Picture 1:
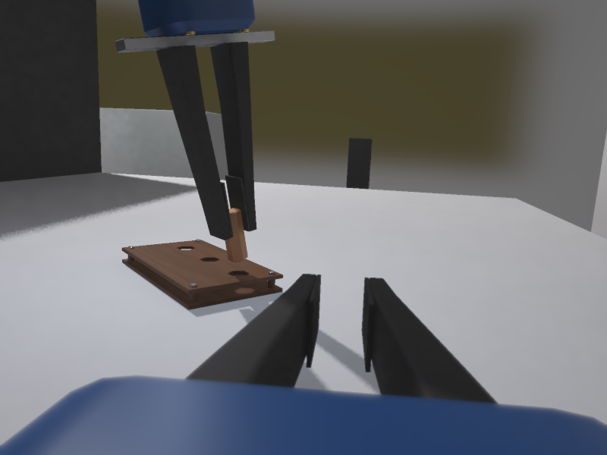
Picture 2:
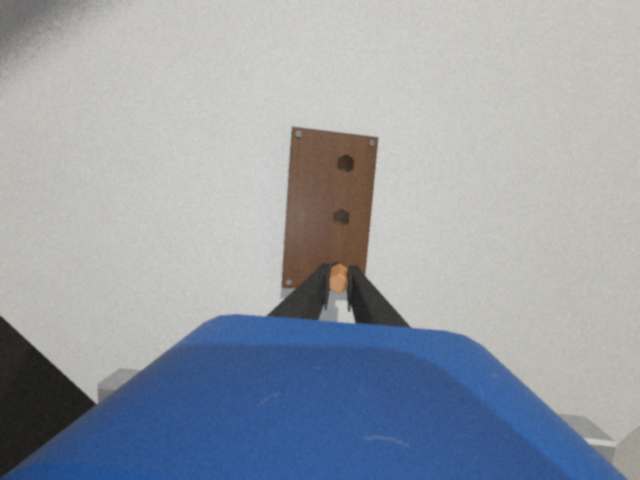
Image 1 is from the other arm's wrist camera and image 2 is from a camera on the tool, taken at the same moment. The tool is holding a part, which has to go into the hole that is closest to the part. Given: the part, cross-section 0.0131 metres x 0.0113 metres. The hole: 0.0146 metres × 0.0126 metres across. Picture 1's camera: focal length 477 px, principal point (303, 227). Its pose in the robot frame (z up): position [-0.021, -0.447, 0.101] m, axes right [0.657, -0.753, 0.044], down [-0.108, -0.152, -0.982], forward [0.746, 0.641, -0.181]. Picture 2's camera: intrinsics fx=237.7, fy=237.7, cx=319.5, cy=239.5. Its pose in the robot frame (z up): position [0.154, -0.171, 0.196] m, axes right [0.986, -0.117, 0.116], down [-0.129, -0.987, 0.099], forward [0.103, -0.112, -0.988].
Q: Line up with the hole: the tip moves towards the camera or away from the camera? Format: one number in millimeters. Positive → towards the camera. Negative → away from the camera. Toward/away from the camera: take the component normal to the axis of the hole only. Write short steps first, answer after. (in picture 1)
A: Picture 1: tip at (238, 259), hole at (238, 273)
Picture 2: tip at (339, 271), hole at (336, 270)
Let g be the gap along the axis, d the offset away from picture 1's camera, and s the offset to the right in picture 1
s ≈ -0.5 mm
In picture 1 it looks 9.4 mm out along the axis: 0.96 g + 0.28 d = 9.4
In picture 2 it looks 0.8 mm across the axis (right is positive): 0.96 d + 0.28 s = 0.8
Solving: g = 9.5 mm, d = 1.0 mm
Answer: +1.0
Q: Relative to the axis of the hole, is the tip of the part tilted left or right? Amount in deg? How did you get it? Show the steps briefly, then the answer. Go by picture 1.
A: Tip at (238, 259)
30 mm back along its center line: (231, 215)
If it were straight, that would be at (239, 214)
The difference has a component of 7.9 px left
At about 1.57 px/mm, that's 7.9 / 1.57 = 5.0 mm
Its back end leans asin(5.0 / 30) = 10° that way, so its tip points right
Answer: 10° right
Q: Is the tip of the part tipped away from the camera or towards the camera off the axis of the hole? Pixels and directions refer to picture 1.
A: away
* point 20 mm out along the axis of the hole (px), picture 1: (239, 243)
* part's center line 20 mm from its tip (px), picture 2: (338, 278)
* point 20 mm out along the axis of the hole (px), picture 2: (341, 276)
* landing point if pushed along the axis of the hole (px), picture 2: (336, 268)
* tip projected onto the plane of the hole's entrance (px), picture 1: (238, 272)
